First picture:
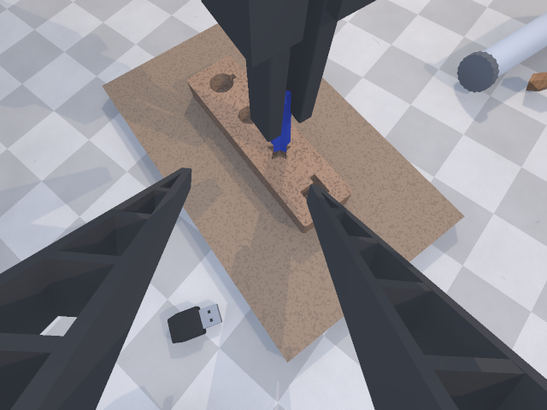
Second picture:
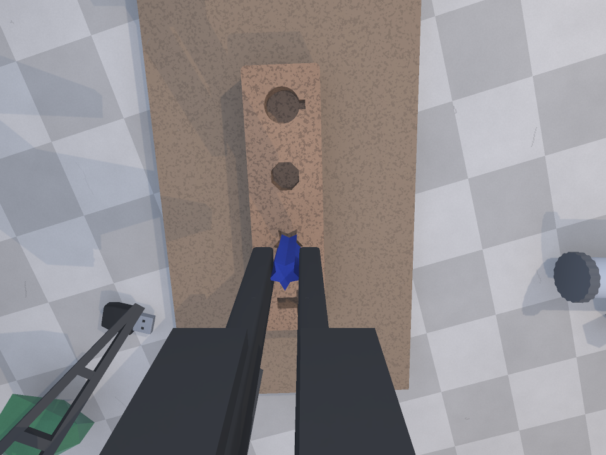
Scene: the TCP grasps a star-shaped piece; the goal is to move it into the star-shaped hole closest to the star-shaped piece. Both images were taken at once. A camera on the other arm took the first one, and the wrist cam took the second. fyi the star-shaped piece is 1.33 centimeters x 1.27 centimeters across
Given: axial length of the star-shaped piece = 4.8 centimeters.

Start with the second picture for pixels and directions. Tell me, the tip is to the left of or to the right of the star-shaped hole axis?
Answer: Right
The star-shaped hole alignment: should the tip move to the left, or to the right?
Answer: Left
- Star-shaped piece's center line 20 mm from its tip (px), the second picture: (287, 255)
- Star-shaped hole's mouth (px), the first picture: (279, 150)
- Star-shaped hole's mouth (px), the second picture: (288, 242)
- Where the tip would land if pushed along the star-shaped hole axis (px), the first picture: (280, 149)
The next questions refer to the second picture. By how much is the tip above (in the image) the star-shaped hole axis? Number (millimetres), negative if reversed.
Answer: 0
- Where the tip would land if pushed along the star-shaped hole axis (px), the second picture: (289, 241)
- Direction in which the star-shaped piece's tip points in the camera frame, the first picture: [0.03, 0.34, 0.94]
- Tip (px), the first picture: (280, 145)
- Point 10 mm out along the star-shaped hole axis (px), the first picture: (279, 142)
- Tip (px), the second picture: (289, 244)
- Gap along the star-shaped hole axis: 5 mm
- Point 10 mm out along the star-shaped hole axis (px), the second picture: (287, 246)
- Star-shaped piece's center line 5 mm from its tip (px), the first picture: (280, 140)
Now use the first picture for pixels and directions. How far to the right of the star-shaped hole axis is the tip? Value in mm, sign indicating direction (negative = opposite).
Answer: 1
